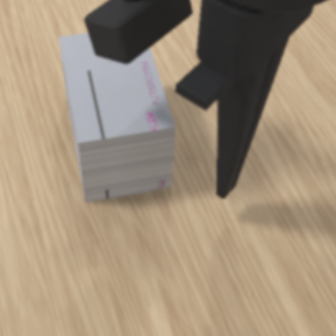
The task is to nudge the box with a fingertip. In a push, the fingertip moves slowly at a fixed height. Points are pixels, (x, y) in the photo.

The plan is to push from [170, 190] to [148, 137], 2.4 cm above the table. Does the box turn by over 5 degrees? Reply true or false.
true
